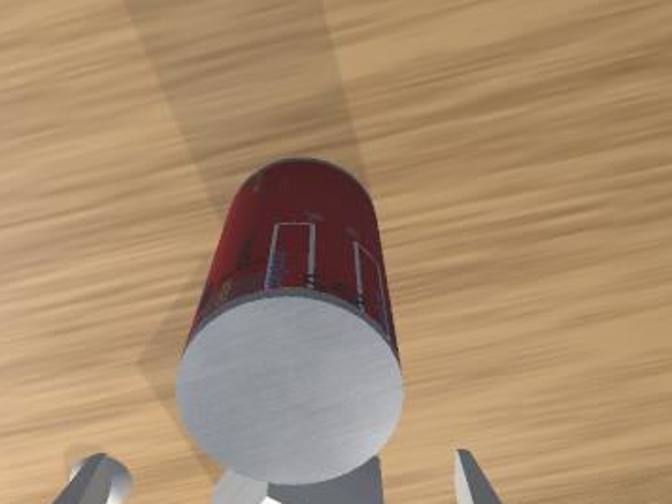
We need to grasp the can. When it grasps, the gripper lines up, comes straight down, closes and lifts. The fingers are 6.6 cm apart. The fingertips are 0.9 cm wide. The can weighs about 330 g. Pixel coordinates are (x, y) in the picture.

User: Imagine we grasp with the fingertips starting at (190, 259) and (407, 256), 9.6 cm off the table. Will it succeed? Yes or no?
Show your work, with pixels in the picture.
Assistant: Way in: clear.
The fingers overlap it by 2.6 cm from their tips.
They meet a corner or a slope.
That's too steep for friction to hold.
Answer: No
